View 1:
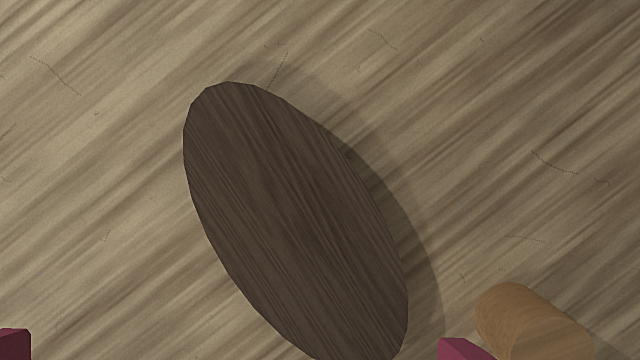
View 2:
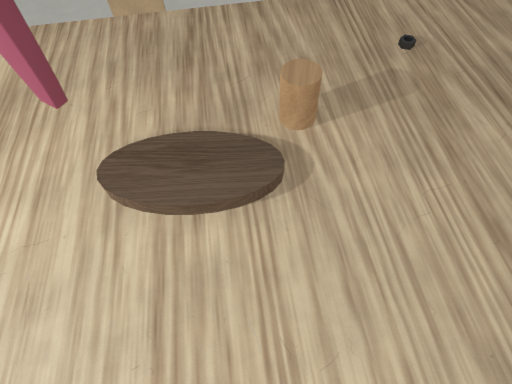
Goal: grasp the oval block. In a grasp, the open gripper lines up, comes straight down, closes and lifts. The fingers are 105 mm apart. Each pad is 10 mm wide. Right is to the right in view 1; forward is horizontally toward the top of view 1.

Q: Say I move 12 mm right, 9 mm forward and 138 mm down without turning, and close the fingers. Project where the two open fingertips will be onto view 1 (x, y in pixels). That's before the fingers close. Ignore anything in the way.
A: (190, 222) and (398, 227)

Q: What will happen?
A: It's held firmly, and lifts cleanly.
